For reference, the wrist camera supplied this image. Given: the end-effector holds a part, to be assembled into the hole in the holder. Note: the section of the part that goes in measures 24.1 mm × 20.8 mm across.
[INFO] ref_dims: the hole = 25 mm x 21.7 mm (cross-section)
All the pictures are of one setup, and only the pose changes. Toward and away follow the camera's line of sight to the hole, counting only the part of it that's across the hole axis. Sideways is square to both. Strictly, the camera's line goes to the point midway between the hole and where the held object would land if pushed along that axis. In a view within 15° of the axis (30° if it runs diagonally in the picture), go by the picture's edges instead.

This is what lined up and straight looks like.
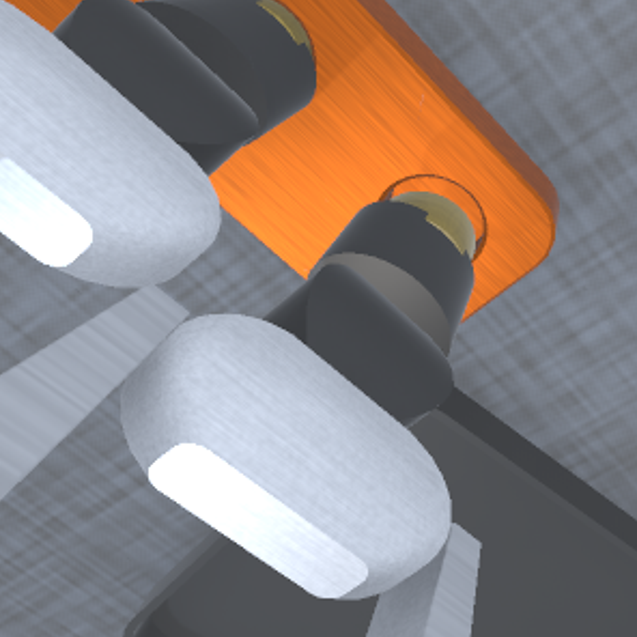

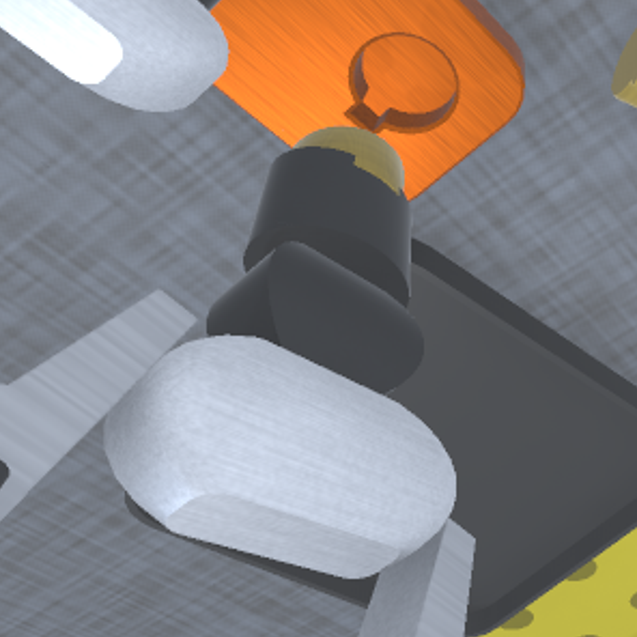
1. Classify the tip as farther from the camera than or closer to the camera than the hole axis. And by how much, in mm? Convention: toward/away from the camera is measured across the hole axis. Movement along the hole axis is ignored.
9.4 mm farther

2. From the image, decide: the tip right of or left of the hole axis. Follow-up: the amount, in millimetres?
3.2 mm left

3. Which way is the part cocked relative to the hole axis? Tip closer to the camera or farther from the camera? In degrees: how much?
4° closer

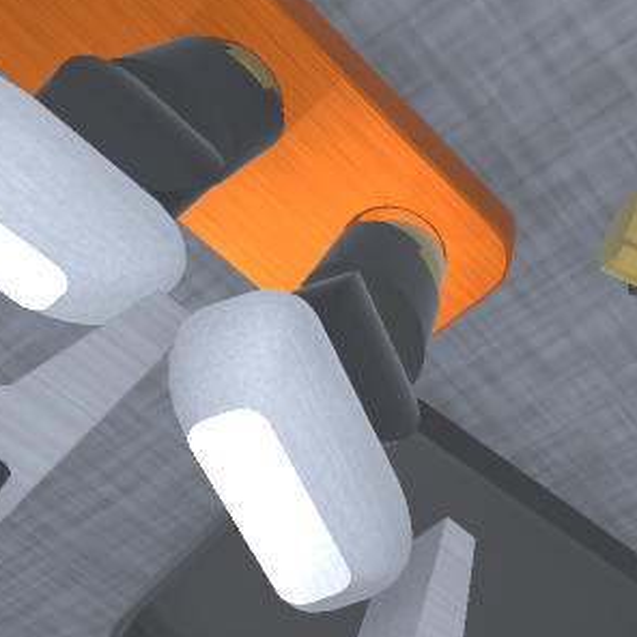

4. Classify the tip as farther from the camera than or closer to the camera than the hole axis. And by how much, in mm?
5.6 mm closer

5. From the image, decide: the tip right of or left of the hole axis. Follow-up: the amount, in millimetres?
1.5 mm right

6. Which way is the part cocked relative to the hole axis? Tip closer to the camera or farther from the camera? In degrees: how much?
9° farther

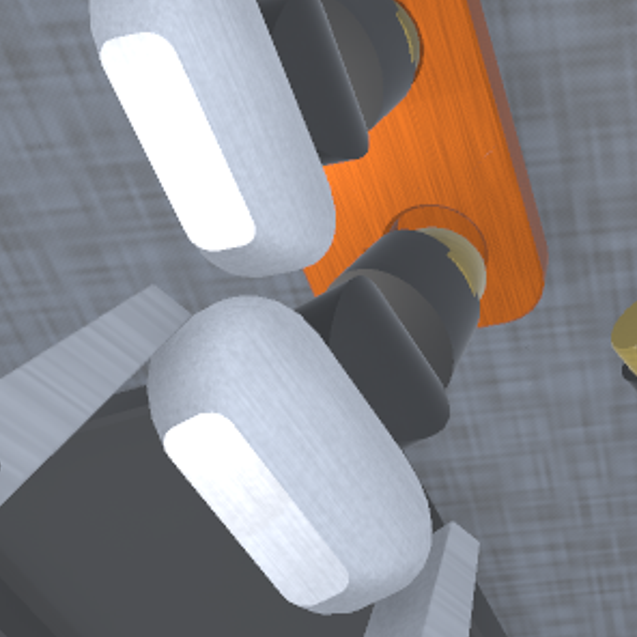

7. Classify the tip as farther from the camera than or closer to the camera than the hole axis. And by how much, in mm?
2.0 mm closer

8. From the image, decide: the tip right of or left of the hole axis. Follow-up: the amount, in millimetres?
2.4 mm right

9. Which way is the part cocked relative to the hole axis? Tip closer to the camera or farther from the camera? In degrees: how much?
6° farther

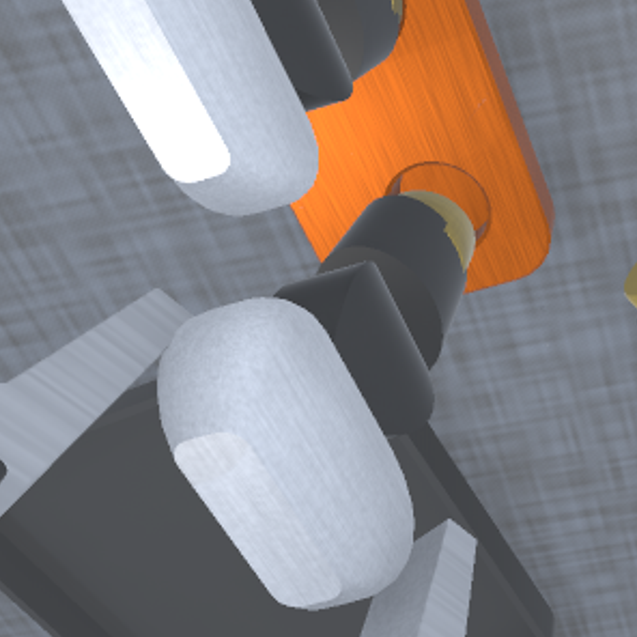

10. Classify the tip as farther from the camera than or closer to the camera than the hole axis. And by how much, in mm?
0.1 mm closer

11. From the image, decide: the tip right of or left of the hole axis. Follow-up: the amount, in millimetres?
0.1 mm right

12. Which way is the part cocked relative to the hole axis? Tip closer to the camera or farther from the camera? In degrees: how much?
0°

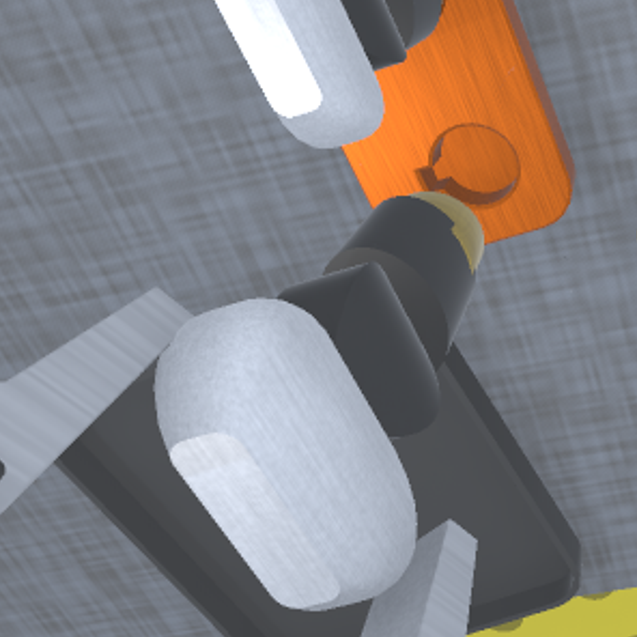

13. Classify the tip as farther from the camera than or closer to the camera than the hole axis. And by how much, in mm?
0.3 mm farther

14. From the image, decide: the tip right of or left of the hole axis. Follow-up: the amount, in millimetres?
0.3 mm right

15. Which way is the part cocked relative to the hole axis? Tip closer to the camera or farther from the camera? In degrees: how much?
0°

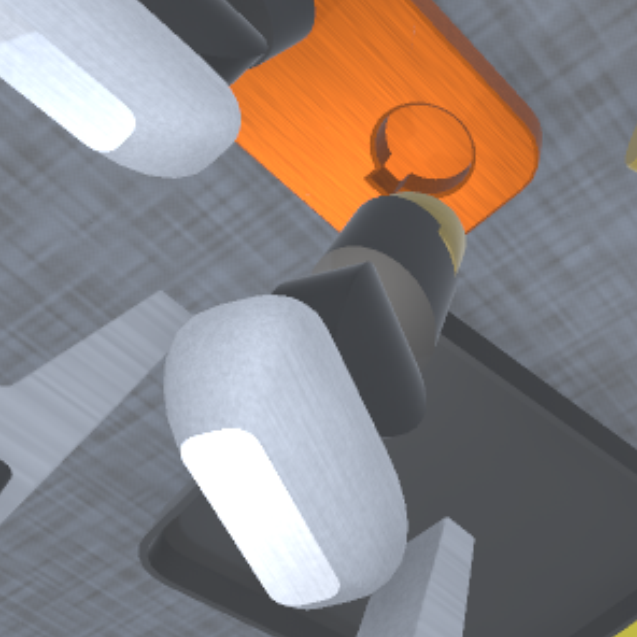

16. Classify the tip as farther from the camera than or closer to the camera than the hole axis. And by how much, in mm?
7.3 mm farther

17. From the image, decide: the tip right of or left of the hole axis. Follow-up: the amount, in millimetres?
6.8 mm right

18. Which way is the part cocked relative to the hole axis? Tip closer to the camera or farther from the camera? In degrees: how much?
2° farther

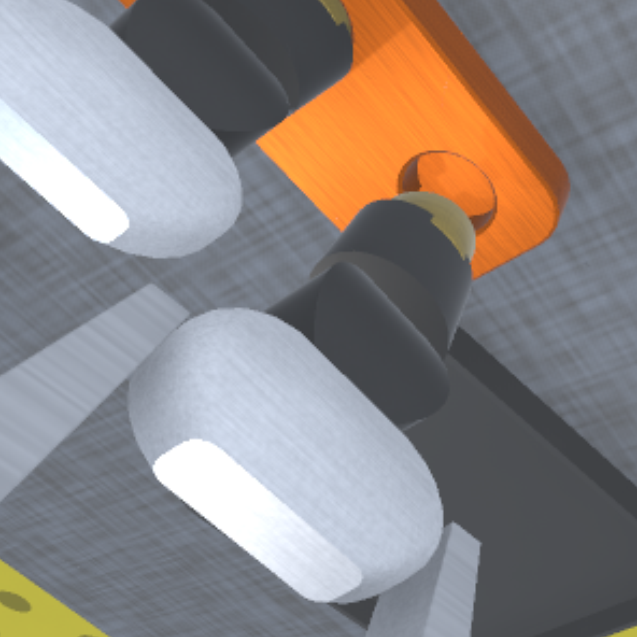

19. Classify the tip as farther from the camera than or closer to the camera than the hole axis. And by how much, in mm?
3.0 mm closer

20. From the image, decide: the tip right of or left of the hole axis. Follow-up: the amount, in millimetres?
1.1 mm right

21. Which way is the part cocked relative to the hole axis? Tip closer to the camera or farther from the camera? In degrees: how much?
10° farther
